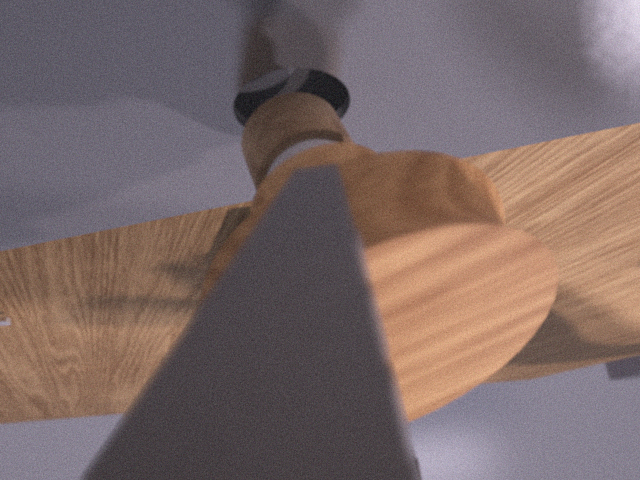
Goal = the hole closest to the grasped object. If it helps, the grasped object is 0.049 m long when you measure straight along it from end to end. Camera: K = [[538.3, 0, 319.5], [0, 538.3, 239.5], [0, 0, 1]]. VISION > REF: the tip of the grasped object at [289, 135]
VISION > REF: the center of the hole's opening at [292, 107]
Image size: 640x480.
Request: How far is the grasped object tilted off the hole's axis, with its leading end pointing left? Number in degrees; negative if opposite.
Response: 12

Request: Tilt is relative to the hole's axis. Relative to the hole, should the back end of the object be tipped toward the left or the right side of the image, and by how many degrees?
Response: Toward the left side, 12 degrees

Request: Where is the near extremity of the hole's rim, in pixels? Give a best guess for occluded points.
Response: [288, 68]

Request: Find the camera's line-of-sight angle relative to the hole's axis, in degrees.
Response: 55

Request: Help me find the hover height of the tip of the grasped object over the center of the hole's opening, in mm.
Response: 3.8

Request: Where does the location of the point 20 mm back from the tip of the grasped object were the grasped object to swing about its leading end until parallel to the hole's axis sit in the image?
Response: [300, 234]

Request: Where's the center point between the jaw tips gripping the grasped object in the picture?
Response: [355, 288]

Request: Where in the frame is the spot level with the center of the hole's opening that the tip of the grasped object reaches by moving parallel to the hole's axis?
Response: [288, 118]

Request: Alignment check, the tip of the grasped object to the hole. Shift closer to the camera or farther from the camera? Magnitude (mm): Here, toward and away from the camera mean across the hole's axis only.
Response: 3.4 mm closer

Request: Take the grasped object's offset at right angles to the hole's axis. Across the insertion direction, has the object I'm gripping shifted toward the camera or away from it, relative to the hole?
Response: It has shifted away from the camera.

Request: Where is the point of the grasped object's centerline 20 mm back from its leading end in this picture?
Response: [323, 205]

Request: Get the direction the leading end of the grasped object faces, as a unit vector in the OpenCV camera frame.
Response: [-0.31, -0.69, 0.66]

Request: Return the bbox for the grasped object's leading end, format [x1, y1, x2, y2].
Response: [242, 92, 334, 173]

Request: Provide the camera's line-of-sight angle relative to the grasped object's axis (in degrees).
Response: 38

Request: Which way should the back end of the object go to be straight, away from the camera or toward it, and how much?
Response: Away from the camera, 21 degrees.

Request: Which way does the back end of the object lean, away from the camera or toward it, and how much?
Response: Toward the camera, 21 degrees.
